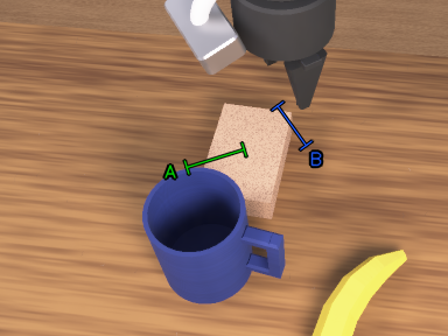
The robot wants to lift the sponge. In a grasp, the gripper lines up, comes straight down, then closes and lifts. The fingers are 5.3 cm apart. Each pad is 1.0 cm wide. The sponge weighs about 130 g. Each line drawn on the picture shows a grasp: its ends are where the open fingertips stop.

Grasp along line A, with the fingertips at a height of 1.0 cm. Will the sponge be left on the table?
Yes
